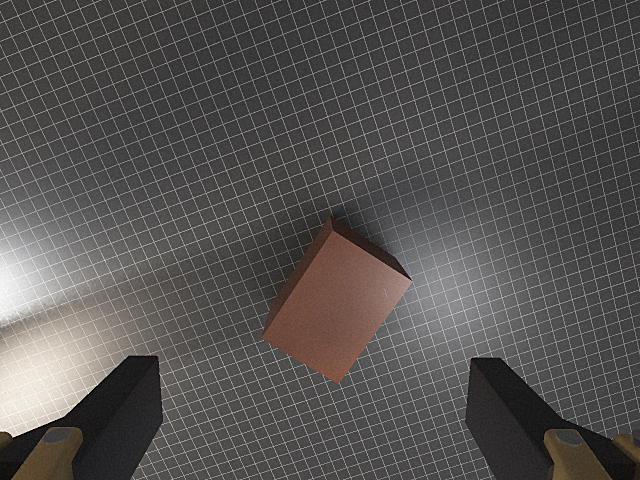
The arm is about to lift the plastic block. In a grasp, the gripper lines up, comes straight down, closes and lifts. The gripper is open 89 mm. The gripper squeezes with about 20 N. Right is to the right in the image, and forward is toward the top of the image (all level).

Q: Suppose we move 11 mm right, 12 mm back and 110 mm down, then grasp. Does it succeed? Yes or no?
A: Yes

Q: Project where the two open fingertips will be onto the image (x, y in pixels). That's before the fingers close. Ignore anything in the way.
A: (254, 298) and (416, 299)

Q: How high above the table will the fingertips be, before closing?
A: 27 mm
